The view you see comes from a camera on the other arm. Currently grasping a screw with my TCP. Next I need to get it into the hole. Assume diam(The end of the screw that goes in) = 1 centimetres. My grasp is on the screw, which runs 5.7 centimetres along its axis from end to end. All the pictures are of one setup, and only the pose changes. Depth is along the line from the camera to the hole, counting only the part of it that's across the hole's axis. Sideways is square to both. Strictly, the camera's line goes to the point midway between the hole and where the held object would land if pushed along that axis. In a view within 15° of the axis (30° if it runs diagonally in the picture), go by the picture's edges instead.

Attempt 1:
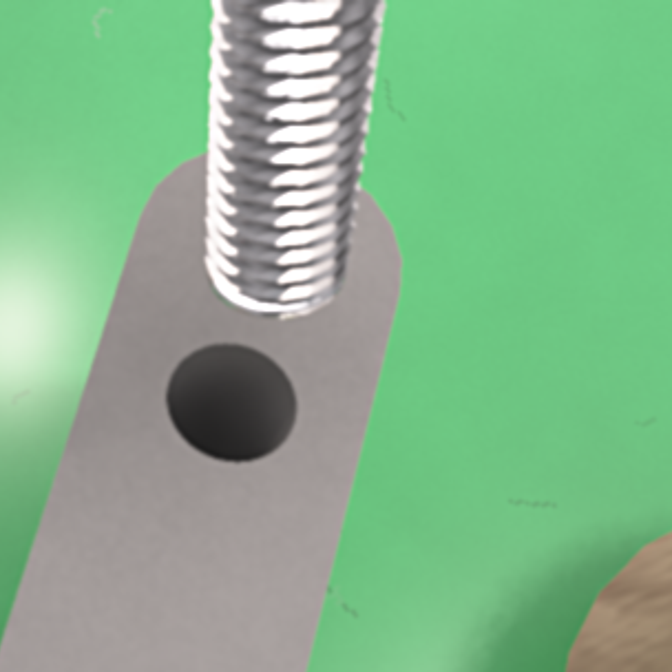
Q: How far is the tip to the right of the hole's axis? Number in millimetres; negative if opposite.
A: -1.5
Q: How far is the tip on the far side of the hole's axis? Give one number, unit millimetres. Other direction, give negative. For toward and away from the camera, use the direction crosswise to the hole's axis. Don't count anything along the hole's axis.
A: 0.6
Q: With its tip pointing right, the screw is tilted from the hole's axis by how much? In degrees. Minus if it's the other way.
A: 16
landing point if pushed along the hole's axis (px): [218, 388]
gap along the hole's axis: 17.5 mm

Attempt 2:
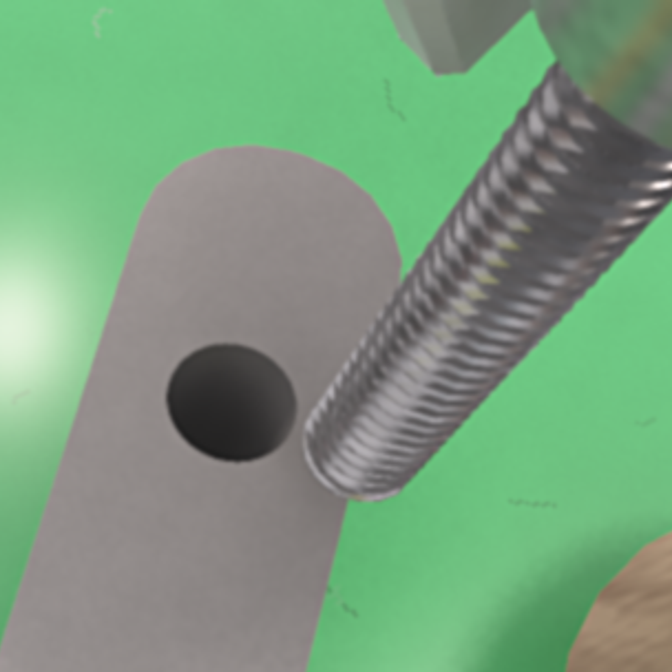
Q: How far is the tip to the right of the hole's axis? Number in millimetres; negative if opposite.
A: 10.8
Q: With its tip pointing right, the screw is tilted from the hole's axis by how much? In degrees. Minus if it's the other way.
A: -1
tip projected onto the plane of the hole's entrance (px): [356, 451]
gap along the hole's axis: 0.3 mm

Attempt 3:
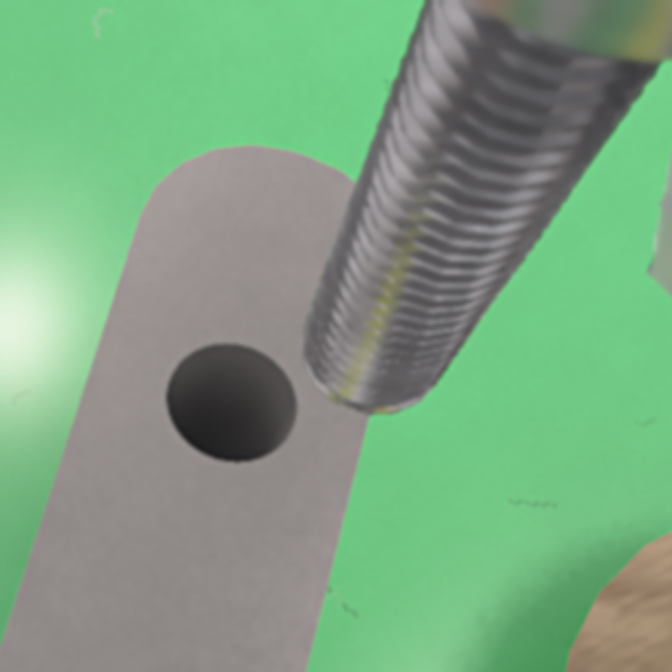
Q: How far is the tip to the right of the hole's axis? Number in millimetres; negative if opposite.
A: 6.9
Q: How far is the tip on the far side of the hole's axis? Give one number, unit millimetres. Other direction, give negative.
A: -3.1
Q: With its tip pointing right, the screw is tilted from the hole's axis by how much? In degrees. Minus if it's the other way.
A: 3
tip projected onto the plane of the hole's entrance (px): [288, 472]
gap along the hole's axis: 20.4 mm

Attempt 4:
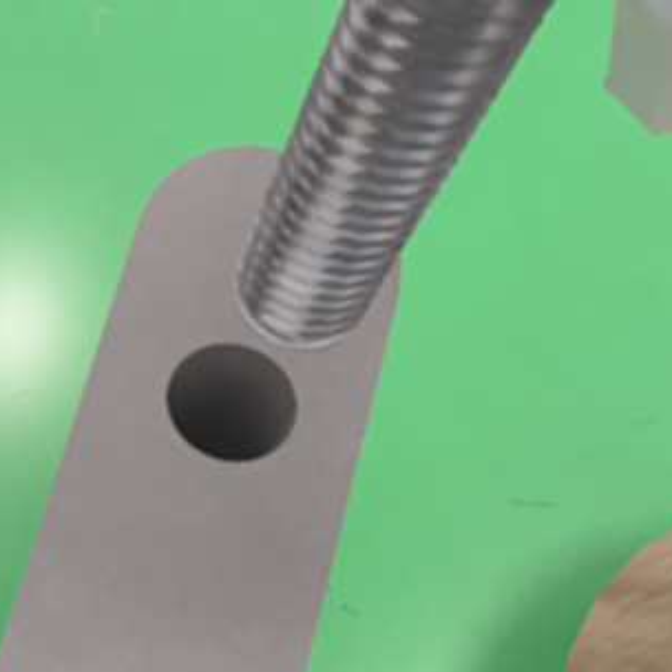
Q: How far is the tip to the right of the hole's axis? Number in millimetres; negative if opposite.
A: 0.6
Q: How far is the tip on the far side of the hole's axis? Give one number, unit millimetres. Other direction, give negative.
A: 1.6
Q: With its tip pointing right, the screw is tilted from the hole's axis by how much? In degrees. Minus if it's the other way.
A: 1
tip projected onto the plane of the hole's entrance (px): [246, 390]
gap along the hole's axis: 15.1 mm

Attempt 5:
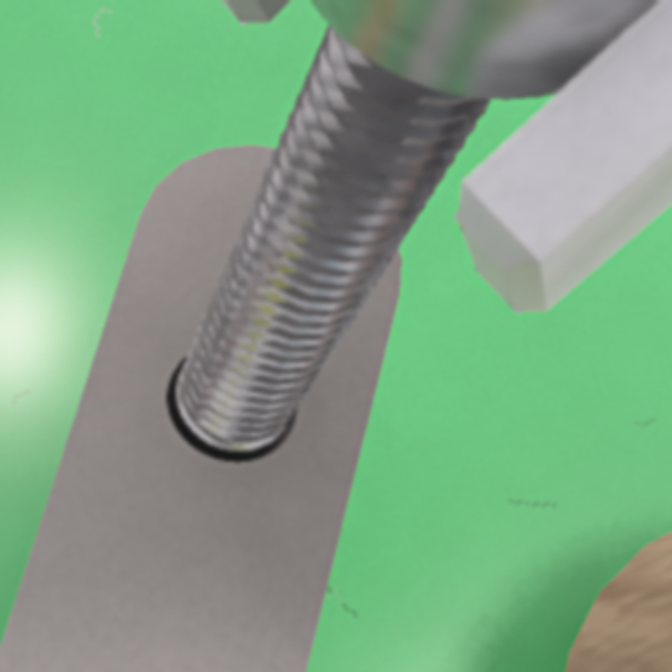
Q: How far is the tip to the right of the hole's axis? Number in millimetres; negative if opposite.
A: 0.0
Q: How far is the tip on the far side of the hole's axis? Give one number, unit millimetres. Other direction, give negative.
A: 0.0
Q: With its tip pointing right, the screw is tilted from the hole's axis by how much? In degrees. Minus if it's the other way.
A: 0
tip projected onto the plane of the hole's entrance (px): [231, 402]
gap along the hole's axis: 0.5 mm

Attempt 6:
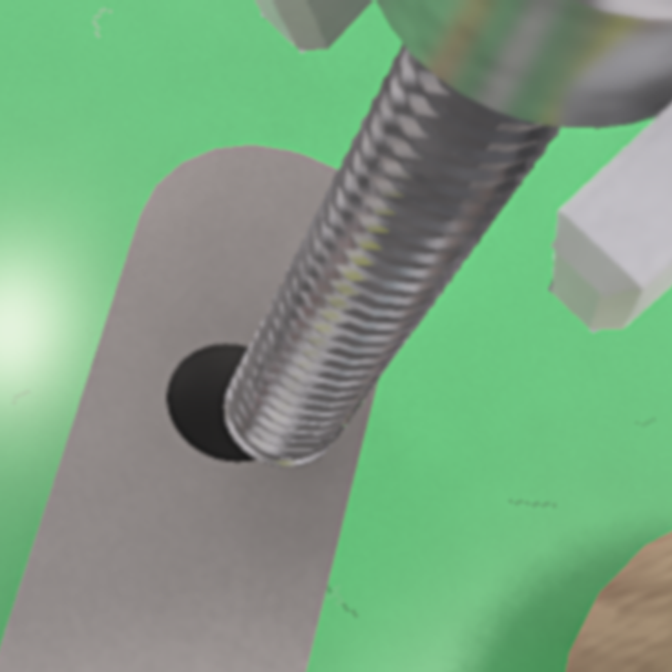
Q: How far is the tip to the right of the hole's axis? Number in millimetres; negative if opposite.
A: 4.0
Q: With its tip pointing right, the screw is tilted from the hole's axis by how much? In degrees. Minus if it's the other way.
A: 0
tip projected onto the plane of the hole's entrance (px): [280, 415]
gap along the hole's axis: 0.1 mm

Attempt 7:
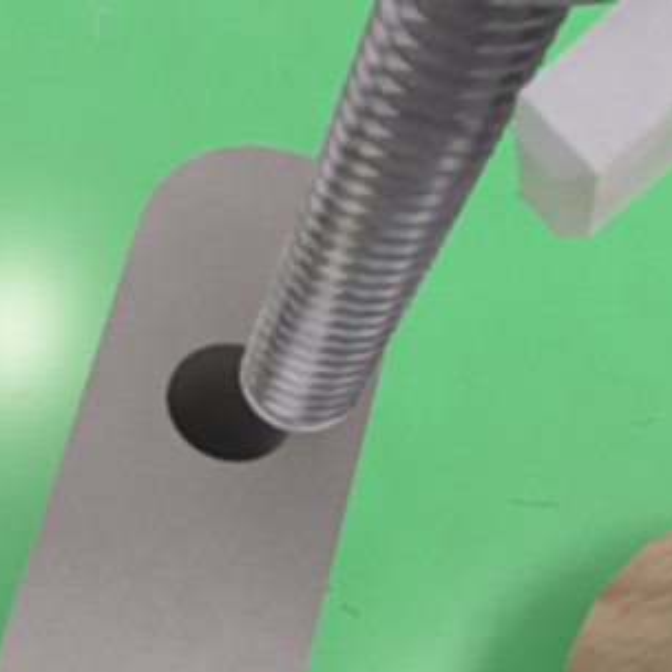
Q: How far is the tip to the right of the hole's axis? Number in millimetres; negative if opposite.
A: 4.0
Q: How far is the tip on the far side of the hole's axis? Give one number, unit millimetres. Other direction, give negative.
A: 2.7
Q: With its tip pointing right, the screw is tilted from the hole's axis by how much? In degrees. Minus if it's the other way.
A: 4
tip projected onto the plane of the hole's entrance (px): [288, 399]
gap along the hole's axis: 2.9 mm
